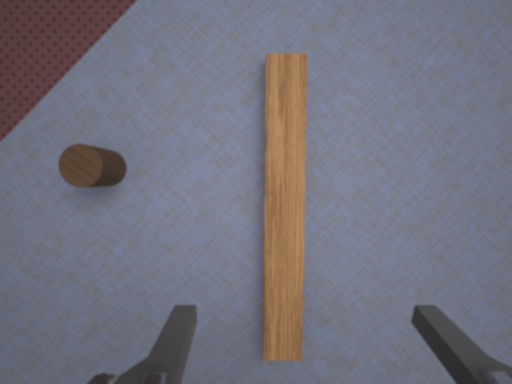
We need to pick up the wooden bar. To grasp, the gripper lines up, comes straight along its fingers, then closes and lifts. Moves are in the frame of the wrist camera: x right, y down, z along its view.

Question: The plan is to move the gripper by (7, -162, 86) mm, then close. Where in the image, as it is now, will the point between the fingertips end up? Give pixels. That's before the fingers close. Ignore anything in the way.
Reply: (293, 42)

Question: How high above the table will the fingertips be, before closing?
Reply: 40 mm

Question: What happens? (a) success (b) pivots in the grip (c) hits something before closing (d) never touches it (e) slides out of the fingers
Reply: d

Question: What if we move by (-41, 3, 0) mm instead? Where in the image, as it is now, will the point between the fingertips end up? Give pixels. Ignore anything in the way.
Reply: (208, 321)

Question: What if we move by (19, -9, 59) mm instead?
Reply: (317, 258)

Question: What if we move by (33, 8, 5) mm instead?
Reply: (377, 327)

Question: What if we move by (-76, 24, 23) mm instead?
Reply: (146, 340)
